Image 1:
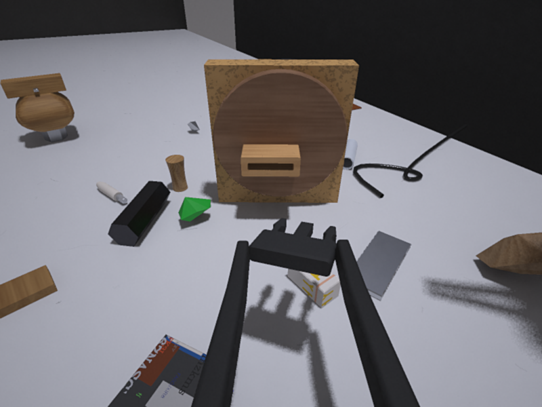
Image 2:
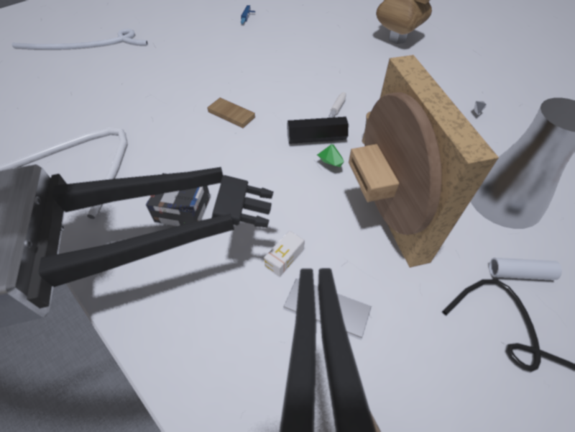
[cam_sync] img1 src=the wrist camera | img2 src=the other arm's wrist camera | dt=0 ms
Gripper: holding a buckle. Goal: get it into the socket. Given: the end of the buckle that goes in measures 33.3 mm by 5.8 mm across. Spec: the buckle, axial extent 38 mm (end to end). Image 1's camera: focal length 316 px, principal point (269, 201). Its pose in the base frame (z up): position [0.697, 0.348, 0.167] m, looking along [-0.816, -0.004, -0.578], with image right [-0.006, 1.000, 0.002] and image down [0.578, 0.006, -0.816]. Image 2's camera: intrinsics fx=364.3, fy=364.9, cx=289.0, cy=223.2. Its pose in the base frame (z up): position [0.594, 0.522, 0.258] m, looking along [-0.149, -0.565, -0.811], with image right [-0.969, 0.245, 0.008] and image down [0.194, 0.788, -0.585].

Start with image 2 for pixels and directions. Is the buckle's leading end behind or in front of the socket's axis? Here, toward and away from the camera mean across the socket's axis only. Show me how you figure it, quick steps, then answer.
Image 2: leading end at (270, 209), socket at (359, 174)
Image 1: leading end at (307, 226), socket at (270, 167)
Let g be the gap along the axis, d the offset away from image 2's camera, and s the offset downward in image 2
s ≈ 12.6 mm
In image 2 it looks 63.3 mm out along the axis: 0.94 g + 0.35 d - 0.01 s = 63.3
In image 1 it looks 20.0 mm across the axis (right is positive): -0.63 d + 0.78 s = 20.0
Solving: g = 73.5 mm, d = -16.1 mm
Answer: in front
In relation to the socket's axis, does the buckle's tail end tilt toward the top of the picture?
yes
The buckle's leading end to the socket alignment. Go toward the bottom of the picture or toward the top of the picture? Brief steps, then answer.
Leading end at (270, 209), socket at (359, 174)
Gap along the axis ≈ 73.9 mm
Pushed straight in, it lands at (369, 189)
Its miss has a component of 16.9 px toward the bottom of the picture
Scale that way ≈ 1.34 px/mm
Offset = 16.9 / 1.34 = 12.6 mm
Answer: up
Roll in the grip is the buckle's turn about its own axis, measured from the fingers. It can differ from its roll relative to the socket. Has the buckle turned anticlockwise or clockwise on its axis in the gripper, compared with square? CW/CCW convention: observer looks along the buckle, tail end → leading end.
clockwise
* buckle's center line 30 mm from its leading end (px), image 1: (292, 252)
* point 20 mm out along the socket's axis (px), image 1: (270, 181)
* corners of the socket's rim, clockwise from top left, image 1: (247, 163), (293, 163), (293, 171), (247, 170)
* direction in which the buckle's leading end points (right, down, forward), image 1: [0.33, -0.32, 0.89]
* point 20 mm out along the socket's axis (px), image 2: (334, 179)
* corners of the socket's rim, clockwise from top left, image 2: (352, 156), (367, 188), (366, 193), (350, 162)
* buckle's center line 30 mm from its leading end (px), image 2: (228, 198)
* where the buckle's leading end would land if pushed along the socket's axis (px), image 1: (298, 161)
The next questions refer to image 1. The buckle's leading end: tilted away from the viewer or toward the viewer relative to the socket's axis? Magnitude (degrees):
away, 17 degrees
